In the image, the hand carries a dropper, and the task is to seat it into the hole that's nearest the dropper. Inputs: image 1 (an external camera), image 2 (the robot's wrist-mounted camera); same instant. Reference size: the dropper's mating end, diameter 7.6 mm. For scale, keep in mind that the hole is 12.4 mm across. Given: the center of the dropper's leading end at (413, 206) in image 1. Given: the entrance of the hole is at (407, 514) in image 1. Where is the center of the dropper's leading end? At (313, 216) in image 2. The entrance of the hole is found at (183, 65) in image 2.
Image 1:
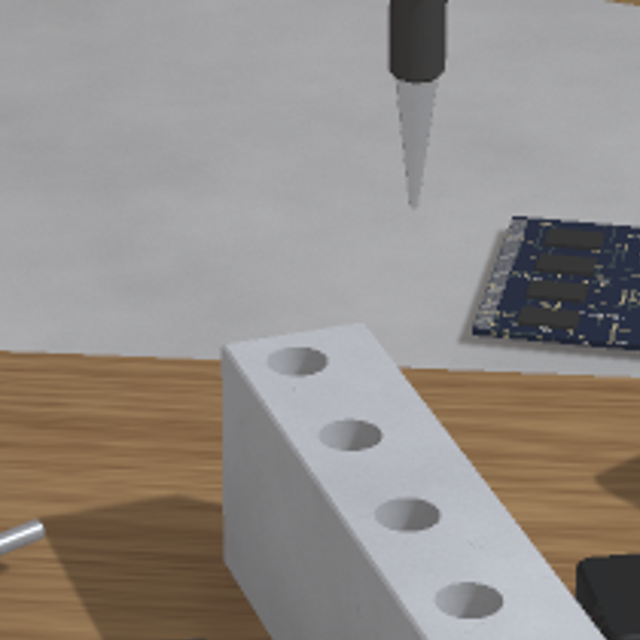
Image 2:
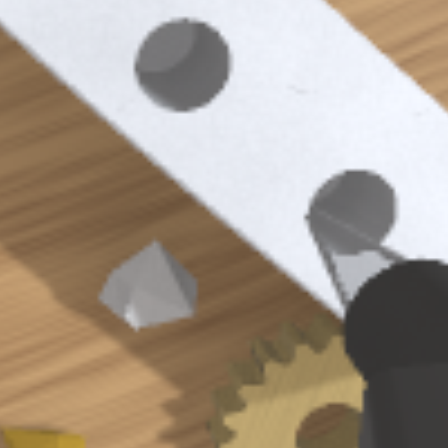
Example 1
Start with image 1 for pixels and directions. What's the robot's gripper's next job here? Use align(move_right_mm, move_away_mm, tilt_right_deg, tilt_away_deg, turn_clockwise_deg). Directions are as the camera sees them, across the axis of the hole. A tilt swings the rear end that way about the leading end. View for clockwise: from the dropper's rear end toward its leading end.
align(0.1, 0.7, 0, 0, 0)
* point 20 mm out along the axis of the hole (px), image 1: (409, 420)
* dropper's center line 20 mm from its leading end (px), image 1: (416, 101)
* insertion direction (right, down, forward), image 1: [0.02, 0.83, 0.56]
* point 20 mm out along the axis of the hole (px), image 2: (213, 100)
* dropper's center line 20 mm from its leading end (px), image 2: (384, 294)
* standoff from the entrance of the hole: 0.0634 m
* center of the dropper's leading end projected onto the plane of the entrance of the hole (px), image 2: (185, 70)
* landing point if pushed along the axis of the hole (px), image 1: (406, 516)
